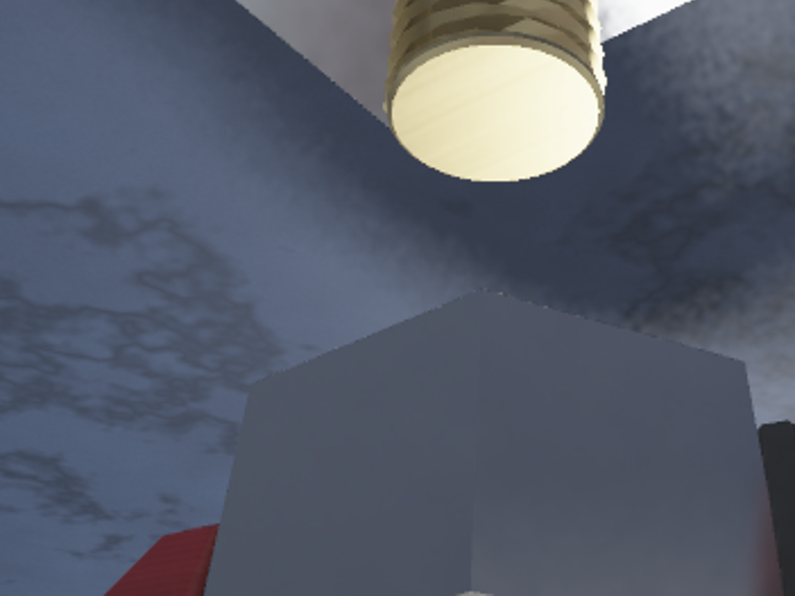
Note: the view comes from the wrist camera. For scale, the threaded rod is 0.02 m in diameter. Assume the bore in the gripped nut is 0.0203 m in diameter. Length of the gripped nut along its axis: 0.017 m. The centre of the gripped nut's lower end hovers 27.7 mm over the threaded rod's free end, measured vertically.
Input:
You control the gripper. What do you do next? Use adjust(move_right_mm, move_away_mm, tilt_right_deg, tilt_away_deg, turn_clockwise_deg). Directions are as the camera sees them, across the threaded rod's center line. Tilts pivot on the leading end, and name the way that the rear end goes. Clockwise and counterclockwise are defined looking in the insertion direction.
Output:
adjust(-0.9, -2.9, 1, 3, 0)

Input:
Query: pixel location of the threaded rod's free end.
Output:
(495, 117)

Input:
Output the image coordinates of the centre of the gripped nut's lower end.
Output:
(507, 439)

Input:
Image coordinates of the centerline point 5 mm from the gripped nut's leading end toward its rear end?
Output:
(506, 510)

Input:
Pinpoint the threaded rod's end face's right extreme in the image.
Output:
(598, 117)

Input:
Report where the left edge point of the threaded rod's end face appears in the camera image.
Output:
(392, 118)

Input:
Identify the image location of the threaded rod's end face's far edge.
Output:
(496, 181)

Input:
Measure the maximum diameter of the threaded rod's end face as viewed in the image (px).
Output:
206 px

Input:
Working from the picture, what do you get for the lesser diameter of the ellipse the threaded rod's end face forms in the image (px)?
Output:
136 px

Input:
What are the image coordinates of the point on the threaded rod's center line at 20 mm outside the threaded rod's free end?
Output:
(495, 321)

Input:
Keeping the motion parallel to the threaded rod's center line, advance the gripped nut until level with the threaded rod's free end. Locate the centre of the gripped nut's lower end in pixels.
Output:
(506, 138)
